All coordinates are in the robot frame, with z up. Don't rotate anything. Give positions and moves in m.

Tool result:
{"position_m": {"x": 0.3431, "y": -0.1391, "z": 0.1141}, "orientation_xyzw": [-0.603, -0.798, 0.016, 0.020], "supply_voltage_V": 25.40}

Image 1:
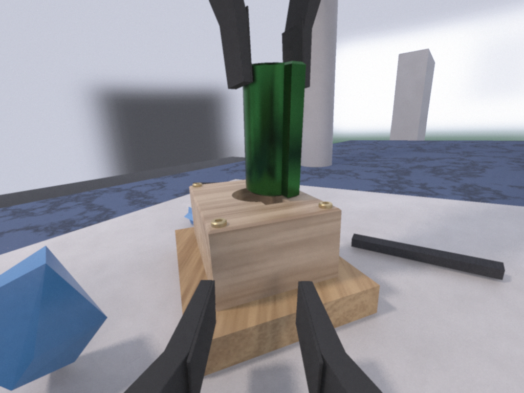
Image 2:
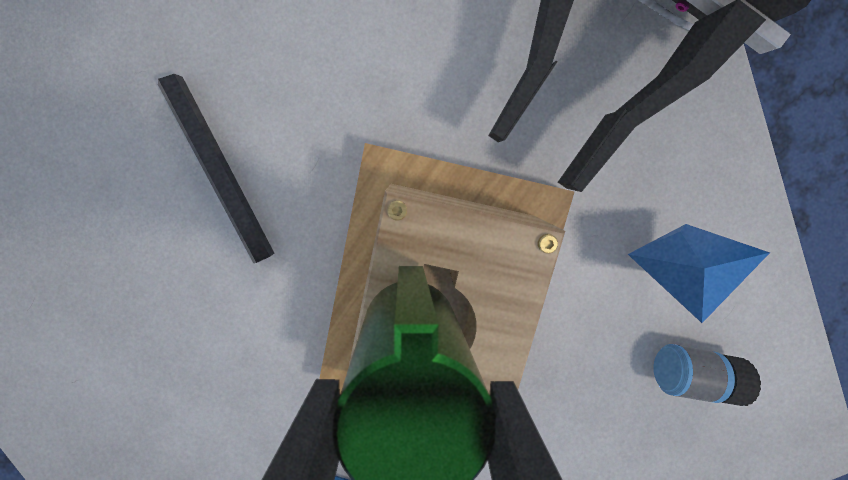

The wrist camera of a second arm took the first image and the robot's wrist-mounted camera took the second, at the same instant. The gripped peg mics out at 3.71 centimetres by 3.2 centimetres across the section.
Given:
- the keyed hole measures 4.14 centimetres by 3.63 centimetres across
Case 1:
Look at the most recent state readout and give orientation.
[-0.603, -0.798, 0.016, 0.020]

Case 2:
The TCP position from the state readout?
{"x": 0.3431, "y": -0.1391, "z": 0.1141}
